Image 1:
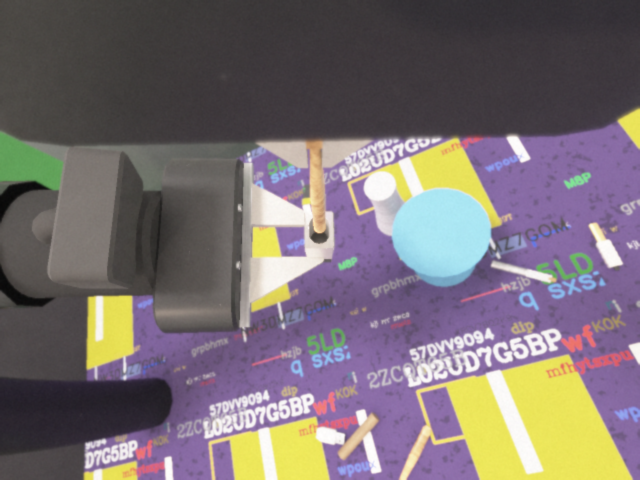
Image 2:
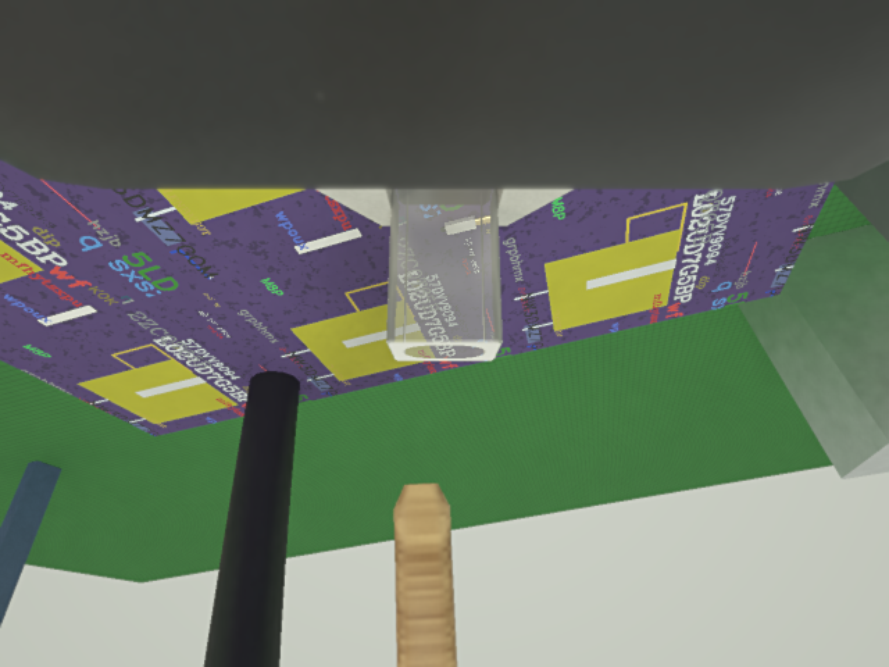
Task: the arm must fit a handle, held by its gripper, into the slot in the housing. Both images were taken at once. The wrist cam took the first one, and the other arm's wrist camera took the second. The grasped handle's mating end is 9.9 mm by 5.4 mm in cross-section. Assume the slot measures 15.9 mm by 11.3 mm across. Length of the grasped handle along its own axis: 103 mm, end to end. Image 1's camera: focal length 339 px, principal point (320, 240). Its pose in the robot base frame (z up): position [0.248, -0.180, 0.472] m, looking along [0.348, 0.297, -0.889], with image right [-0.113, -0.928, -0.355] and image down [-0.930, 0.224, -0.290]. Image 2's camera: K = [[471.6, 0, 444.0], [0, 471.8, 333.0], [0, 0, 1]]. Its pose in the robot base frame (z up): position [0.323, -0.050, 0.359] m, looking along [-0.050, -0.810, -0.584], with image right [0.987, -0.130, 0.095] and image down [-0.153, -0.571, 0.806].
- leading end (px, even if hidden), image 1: (319, 225)
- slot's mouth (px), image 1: (319, 229)
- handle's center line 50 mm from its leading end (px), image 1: (316, 178)
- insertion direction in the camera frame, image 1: [0.00, 0.22, 0.98]
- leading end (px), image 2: (421, 484)
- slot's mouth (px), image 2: (444, 352)
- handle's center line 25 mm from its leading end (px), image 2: (426, 643)
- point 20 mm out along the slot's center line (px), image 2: (444, 459)
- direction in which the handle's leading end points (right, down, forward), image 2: [-0.05, -0.96, 0.28]
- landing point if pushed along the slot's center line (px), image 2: (422, 352)
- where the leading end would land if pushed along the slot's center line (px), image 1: (319, 237)

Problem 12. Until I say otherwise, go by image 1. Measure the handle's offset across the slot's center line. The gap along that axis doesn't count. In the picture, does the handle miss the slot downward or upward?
It misses downward in the picture.

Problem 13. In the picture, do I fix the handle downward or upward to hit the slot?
Fix it upward in the picture.

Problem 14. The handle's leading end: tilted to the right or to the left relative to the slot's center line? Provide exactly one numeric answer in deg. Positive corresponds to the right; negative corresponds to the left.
+1

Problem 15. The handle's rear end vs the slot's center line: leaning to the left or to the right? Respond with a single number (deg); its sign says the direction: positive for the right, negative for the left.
-1

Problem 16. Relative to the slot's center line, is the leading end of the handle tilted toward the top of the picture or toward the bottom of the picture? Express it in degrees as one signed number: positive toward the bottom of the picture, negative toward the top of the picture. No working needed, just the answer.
+3

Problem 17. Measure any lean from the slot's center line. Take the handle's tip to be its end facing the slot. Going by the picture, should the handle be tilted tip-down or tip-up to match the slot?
tip-up

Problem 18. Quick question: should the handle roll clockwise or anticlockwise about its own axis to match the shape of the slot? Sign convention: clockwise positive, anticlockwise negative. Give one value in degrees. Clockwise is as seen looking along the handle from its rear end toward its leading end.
0

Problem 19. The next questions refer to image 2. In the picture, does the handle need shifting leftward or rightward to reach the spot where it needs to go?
It needs shifting rightward.
